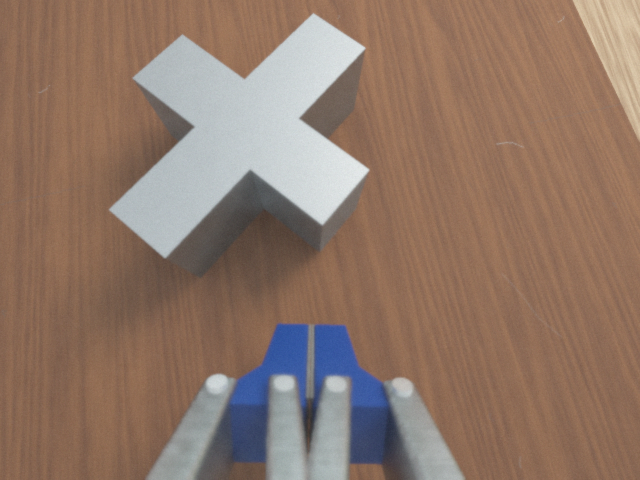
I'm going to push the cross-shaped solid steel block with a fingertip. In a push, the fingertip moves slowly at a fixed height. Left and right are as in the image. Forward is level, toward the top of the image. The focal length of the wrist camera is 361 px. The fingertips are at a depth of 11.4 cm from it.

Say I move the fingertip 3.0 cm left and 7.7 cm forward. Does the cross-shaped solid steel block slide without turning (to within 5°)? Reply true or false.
false

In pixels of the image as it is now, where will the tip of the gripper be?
(230, 131)

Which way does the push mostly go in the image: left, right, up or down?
up

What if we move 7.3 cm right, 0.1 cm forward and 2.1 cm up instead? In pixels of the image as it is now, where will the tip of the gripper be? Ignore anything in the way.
(588, 346)
